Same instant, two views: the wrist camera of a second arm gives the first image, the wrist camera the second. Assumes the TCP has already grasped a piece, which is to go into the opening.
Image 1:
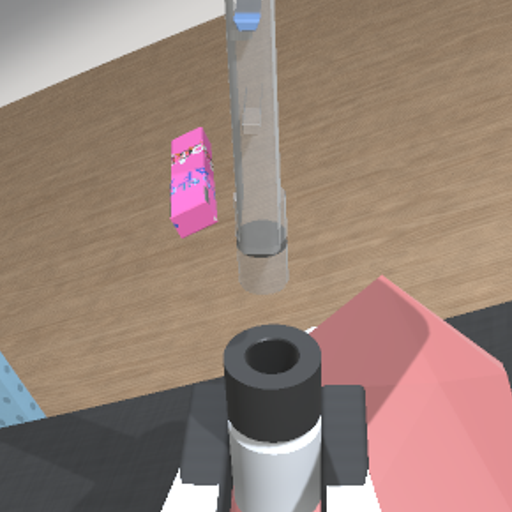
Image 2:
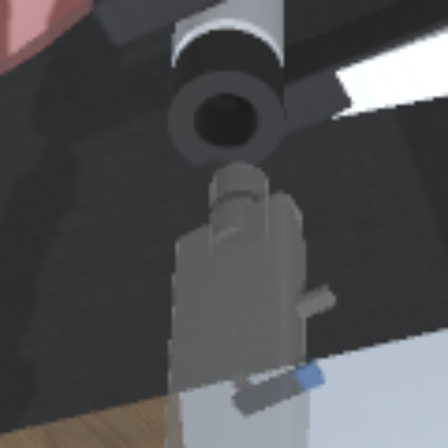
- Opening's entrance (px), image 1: [272, 355]
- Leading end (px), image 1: [263, 280]
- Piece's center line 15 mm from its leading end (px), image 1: [257, 148]
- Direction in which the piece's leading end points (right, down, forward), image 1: [0.01, 0.86, 0.52]
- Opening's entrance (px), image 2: [226, 121]
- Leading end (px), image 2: [240, 185]
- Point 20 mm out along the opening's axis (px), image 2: [222, 245]
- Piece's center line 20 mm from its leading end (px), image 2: [237, 325]
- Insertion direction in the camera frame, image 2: [-0.02, -0.58, 0.81]
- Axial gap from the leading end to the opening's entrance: 11.0 mm
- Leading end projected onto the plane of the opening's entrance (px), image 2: [241, 120]
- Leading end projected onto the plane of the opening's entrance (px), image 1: [267, 363]
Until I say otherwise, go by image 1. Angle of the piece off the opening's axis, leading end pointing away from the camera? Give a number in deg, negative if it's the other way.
0
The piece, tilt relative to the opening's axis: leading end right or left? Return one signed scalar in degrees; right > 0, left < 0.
1
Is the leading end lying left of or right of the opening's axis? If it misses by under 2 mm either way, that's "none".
none
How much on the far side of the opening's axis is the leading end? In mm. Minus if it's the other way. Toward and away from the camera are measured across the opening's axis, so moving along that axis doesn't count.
-1.2
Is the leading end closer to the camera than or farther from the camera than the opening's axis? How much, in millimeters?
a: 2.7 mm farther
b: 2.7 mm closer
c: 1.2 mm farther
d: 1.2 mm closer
d
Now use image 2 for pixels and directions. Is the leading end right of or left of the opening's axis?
Right
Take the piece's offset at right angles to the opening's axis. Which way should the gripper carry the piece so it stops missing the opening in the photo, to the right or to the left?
It should carry it to the left.
